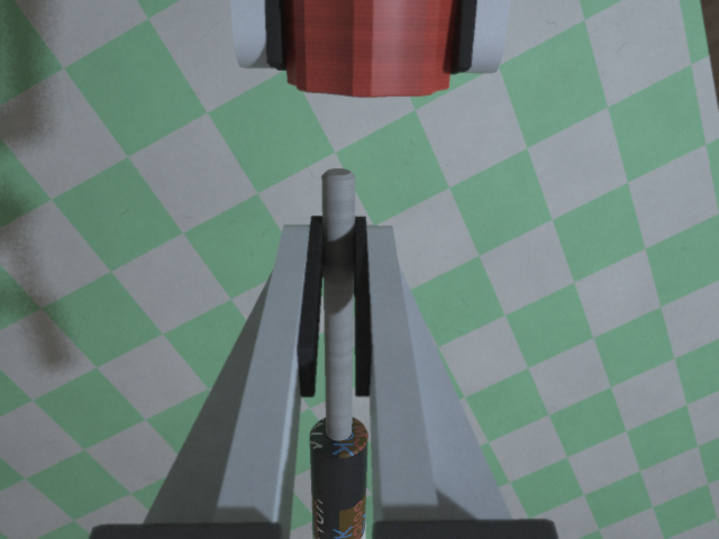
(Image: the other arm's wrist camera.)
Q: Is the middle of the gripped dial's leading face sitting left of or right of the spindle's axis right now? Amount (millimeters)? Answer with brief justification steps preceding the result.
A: Leading end at [367, 85], spindle at [338, 171]
Gap along the axis ≈ 14.6 mm
Pushed straight on, it lands at [365, 171]
Its miss has a component of 27.5 px right
Scale that way ≈ 5.57 px/mm
Offset = 27.5 / 5.57 = 4.9 mm
So: right, 4.9 mm

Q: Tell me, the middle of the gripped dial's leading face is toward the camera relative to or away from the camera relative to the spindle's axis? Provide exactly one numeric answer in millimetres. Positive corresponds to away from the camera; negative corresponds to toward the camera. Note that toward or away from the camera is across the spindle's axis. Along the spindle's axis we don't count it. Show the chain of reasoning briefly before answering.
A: Leading end at [367, 85], spindle at [338, 171]
Gap along the axis ≈ 14.6 mm
Pushed straight on, it lands at [365, 171]
Its miss has a component of 0.6 px away from the camera
Scale that way ≈ 1.56 px/mm
Offset = 0.6 / 1.56 = 0.4 mm
So: 0.4
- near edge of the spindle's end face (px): [338, 175]
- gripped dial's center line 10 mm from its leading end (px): [369, 19]
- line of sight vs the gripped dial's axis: 83°
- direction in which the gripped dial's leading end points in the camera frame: [-0.02, 0.89, 0.45]
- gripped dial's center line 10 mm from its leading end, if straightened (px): [369, 19]
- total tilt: 0°
